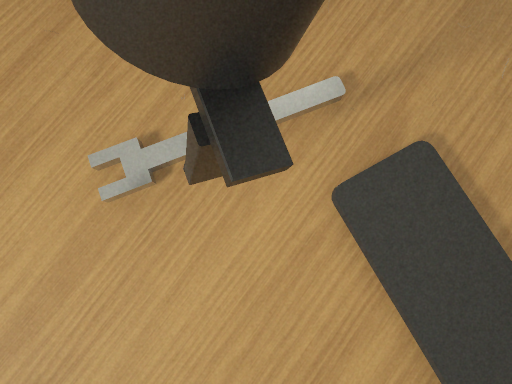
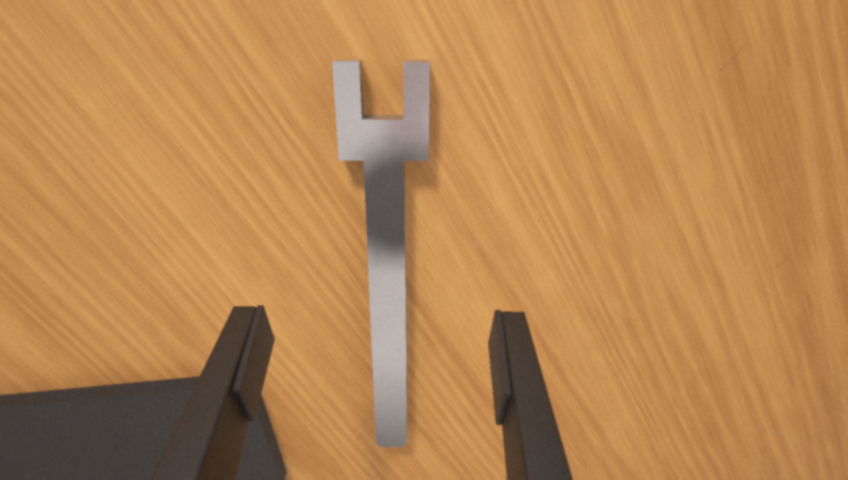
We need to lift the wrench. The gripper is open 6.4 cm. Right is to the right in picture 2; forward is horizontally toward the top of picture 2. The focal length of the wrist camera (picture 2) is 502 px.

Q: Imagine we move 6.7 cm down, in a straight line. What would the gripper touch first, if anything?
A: The table
